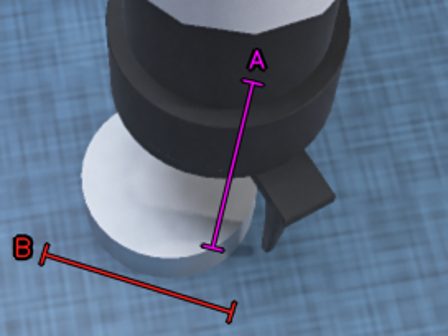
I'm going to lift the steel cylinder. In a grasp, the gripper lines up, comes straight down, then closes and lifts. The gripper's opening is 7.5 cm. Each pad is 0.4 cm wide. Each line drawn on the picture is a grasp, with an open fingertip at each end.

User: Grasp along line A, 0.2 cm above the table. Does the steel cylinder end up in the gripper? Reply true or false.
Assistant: false
